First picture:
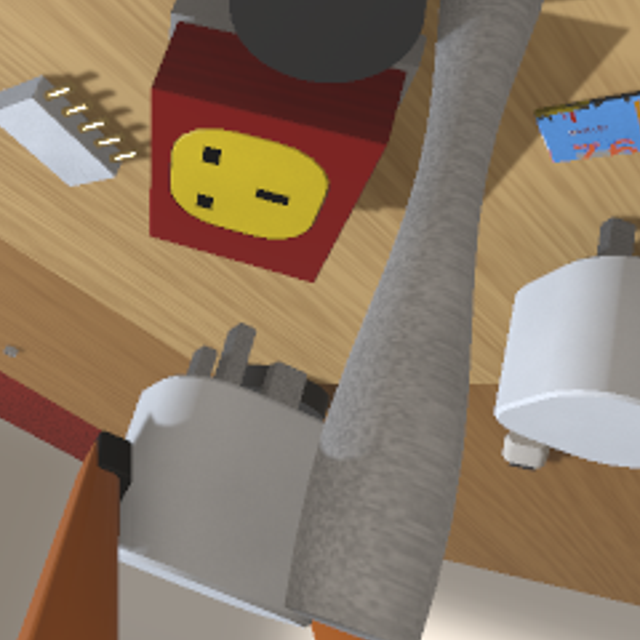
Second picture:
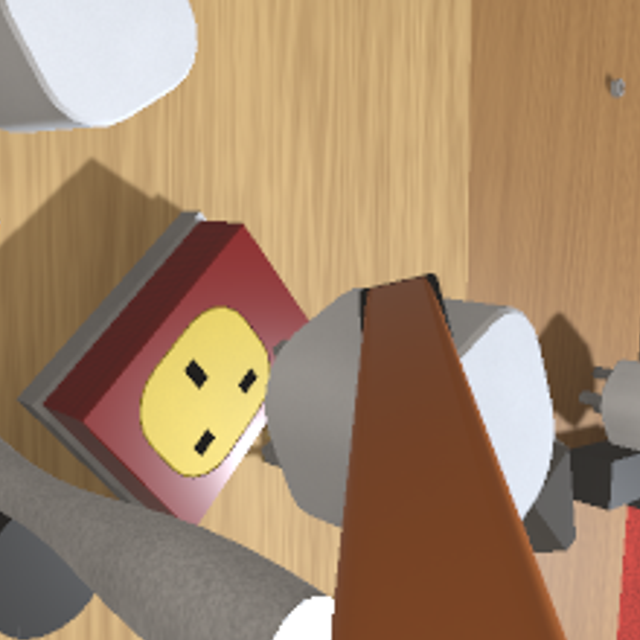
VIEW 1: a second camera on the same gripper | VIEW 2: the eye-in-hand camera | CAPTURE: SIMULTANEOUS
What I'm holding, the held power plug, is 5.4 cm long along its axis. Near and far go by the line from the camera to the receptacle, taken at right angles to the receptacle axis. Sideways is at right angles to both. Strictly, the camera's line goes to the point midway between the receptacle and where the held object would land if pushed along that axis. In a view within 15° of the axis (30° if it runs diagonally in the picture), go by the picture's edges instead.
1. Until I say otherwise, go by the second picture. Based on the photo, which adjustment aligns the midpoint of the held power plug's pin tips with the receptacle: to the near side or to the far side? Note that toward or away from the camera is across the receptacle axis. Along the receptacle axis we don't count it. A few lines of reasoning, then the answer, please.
The second picture: leading end at (290, 384), receptacle at (210, 390)
The first picture: leading end at (260, 355), receptacle at (243, 189)
Let g be the gap along the axis, d the offset away from the second picture's camera, and s the offset downward in the second picture
s ≈ -6.9 mm
In the second picture it looks 17.6 mm out along the axis: 0.67 g + 0.74 d + 0.02 s = 17.6
In the first picture it looks 15.9 mm across the axis (right is positive): -0.87 d - 0.49 s = 15.9
Solving: g = 42.4 mm, d = -14.4 mm
Answer: Far side
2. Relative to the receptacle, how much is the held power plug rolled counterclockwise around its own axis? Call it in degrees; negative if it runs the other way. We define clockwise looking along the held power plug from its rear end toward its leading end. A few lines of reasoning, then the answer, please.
Across its leading end, its midline runs from (276, 343) to (303, 424)
Matched to the receptacle, that would run from (267, 353) to (312, 414)
So it's rolled about 17° clockwise
Answer: -17
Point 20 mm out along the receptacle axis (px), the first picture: (221, 255)
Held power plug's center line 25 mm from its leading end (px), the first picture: (230, 456)
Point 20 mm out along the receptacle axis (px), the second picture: (258, 405)
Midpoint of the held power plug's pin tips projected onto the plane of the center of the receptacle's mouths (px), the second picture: (179, 355)
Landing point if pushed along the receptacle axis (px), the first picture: (305, 205)
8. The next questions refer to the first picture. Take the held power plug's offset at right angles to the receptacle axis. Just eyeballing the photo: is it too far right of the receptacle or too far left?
It's too far right.
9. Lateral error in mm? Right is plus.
15.9 mm
